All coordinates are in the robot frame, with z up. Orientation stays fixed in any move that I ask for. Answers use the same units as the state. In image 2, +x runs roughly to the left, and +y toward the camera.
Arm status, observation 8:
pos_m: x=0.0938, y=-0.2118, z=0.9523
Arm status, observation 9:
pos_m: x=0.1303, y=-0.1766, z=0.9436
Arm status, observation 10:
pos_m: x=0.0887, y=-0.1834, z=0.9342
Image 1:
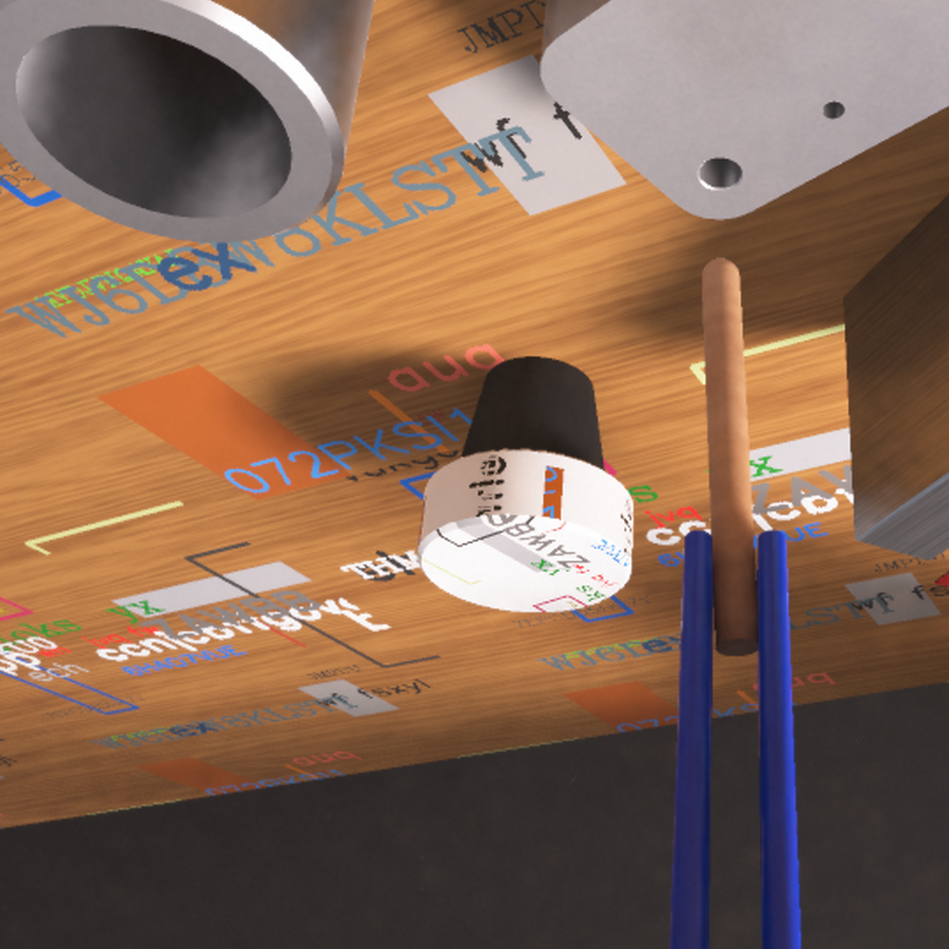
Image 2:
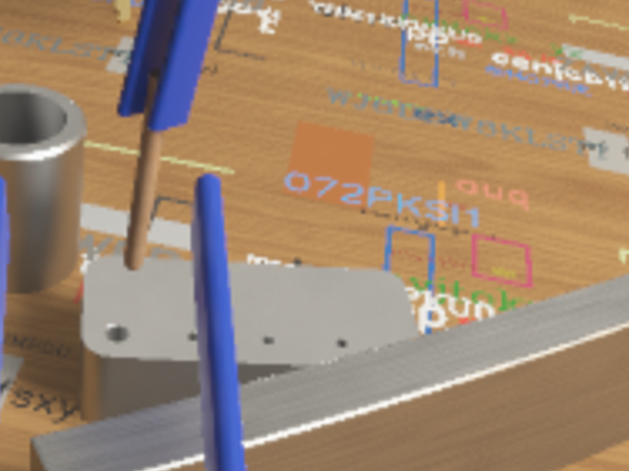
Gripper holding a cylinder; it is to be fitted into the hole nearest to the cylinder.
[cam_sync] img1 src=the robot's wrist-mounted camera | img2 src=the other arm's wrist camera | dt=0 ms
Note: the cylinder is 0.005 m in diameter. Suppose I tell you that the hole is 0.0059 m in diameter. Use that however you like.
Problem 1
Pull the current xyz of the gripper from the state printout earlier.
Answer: x=0.0887, y=-0.1834, z=0.9342

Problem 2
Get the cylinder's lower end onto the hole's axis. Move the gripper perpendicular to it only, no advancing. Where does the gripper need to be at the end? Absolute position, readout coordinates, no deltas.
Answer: x=0.0911, y=-0.1805, z=0.9342

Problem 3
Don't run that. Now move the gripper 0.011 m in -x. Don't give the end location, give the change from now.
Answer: x=-0.0110, y=0.0000, z=0.0000
